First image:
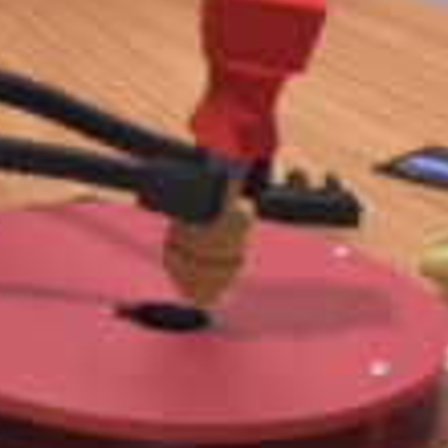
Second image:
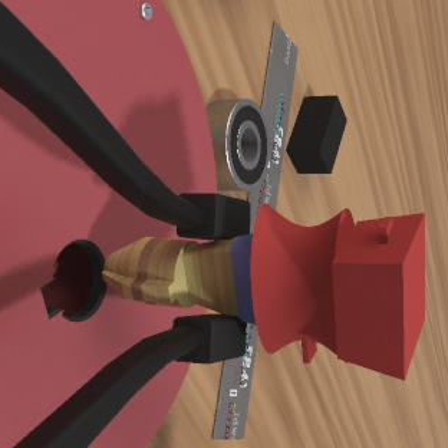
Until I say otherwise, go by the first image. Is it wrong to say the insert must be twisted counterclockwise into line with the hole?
Yes

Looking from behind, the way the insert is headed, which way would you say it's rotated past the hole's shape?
Counterclockwise.

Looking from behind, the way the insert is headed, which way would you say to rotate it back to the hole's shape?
Clockwise.

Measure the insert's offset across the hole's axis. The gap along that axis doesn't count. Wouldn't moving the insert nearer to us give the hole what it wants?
Yes

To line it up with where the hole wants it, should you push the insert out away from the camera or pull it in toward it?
Pull in

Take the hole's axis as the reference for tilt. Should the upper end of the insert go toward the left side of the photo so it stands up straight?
Yes

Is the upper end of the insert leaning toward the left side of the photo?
No

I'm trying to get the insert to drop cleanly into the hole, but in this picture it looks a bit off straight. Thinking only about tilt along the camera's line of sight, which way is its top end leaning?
Toward the camera

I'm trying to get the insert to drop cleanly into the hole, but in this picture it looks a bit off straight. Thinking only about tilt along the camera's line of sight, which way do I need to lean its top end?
Away from the camera

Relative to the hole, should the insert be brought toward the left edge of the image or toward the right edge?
It should be brought toward the left edge.

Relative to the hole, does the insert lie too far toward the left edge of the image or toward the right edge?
It lies too far toward the right edge.
